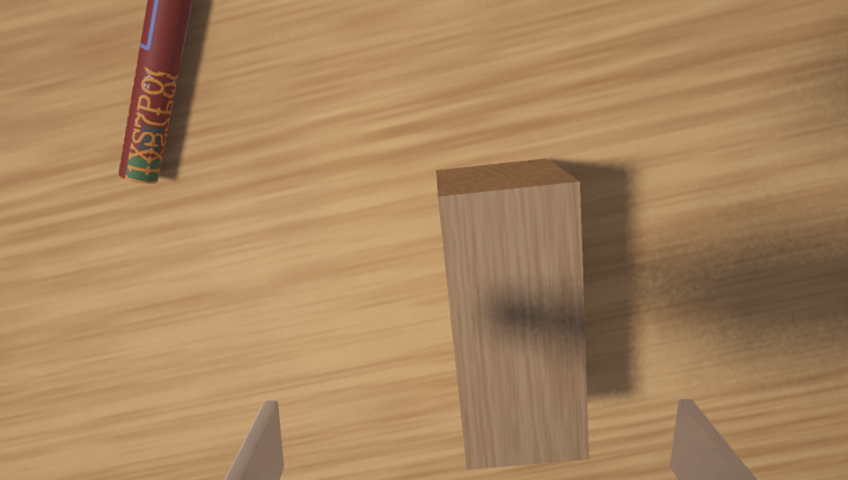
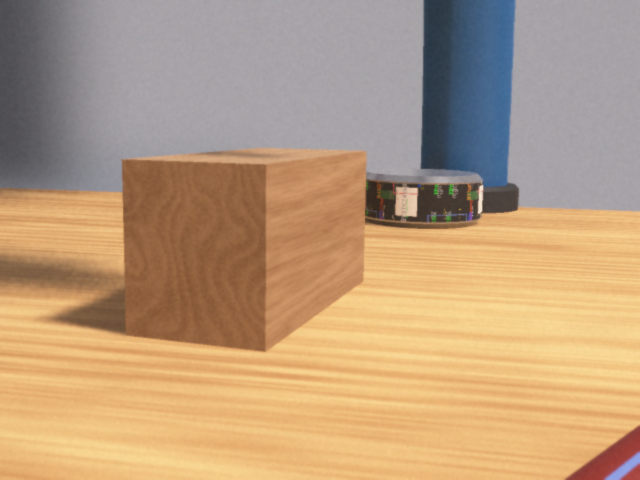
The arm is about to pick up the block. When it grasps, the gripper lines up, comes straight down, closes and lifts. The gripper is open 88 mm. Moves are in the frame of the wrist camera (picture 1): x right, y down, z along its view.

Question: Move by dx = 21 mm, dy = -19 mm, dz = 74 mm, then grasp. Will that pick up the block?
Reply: No
